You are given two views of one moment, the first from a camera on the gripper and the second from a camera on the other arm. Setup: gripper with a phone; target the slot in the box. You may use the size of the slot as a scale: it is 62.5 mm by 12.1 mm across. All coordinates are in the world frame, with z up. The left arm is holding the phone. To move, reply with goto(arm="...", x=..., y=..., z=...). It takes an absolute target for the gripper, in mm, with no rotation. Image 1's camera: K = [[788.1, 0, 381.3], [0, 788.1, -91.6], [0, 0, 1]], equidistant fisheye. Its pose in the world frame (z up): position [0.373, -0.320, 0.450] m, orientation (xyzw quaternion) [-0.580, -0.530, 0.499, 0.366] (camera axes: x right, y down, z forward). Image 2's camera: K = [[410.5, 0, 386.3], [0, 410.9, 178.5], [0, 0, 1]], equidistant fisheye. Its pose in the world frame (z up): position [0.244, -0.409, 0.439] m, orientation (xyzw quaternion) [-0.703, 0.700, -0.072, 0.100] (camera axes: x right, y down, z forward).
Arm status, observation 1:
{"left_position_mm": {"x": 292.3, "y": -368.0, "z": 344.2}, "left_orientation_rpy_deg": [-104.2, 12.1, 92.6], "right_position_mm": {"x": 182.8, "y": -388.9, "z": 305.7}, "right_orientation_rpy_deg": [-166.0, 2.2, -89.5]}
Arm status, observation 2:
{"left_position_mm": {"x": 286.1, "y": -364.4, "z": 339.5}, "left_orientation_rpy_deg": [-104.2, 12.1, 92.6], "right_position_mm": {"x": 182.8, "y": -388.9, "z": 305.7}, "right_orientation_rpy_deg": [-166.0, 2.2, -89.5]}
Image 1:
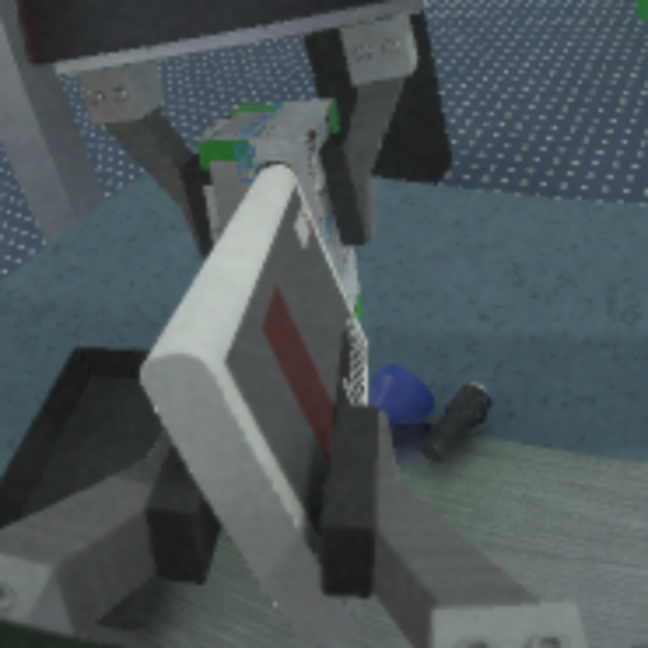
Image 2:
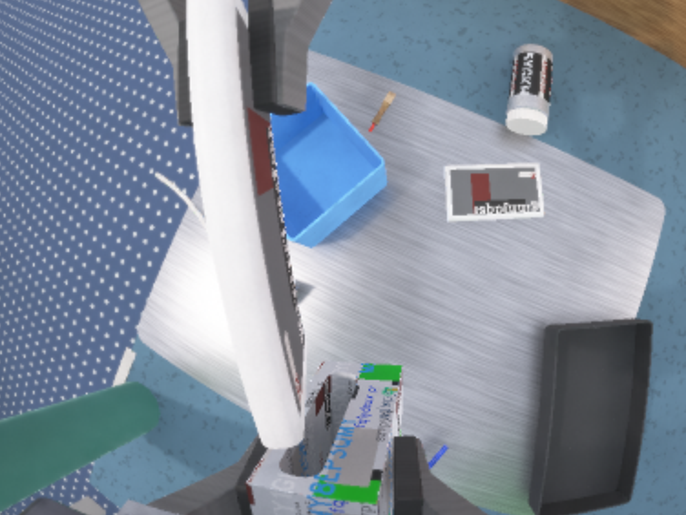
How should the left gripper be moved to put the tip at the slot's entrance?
goto(arm="left", x=275.7, y=-374.7, z=334.0)
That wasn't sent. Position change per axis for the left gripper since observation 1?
{"x": -6.2, "y": 3.6, "z": -4.7}
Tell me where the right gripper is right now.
{"x": 182.8, "y": -388.9, "z": 305.7}
